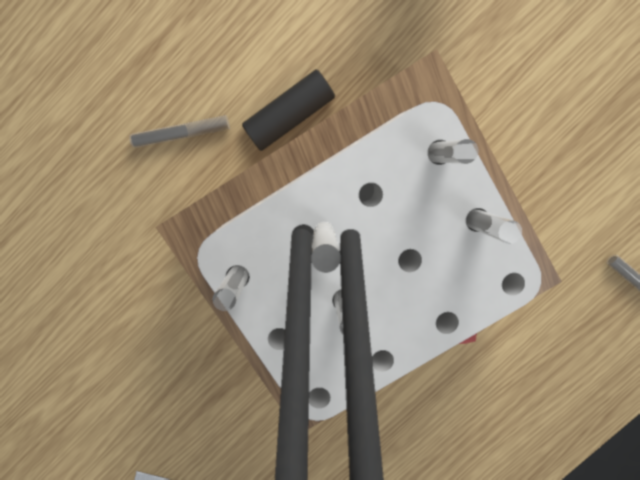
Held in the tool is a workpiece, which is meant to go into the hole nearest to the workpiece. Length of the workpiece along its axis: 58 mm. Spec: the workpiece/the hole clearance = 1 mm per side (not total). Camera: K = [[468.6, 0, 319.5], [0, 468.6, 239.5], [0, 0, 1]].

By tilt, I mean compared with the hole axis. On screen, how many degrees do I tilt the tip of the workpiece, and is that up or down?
2°, up
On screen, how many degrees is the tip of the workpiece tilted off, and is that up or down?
2°, down
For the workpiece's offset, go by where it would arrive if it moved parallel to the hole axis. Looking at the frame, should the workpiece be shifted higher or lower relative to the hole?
Lower
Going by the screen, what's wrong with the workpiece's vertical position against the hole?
It's high
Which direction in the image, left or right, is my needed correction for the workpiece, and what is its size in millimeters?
Left, 8 mm
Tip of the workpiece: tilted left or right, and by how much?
Right by 2°
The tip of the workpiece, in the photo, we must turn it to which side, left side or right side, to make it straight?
left
